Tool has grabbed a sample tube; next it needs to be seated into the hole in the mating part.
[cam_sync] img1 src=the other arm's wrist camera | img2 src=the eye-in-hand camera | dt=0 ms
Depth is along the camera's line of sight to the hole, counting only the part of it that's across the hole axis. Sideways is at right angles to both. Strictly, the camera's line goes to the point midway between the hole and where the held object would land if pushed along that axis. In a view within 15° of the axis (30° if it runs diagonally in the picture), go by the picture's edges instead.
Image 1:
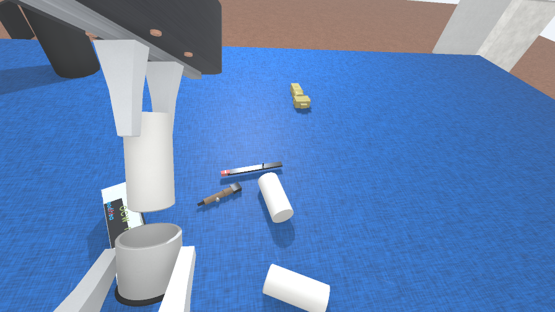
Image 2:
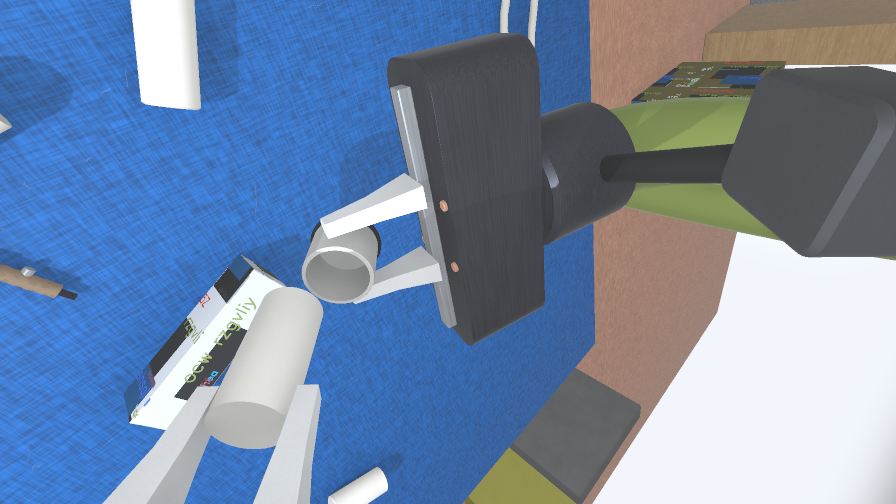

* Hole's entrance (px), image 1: (150, 234)
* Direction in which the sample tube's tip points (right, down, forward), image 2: [-0.07, -0.56, 0.83]
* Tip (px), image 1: (152, 206)
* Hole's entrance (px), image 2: (338, 276)
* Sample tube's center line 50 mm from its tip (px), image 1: (148, 121)
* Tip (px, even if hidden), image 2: (293, 308)
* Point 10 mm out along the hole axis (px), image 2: (334, 291)
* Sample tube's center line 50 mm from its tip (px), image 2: (253, 412)
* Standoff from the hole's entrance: 8.3 mm

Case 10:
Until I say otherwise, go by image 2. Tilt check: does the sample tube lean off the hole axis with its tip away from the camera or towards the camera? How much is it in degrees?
Towards, 1°
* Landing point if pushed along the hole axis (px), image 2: (297, 295)

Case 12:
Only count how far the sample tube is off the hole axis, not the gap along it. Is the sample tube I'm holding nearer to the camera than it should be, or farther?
It's farther than it should be.

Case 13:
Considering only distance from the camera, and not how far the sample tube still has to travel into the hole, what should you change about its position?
Move it closer to the camera
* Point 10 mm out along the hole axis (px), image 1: (149, 215)
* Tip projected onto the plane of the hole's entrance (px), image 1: (152, 219)
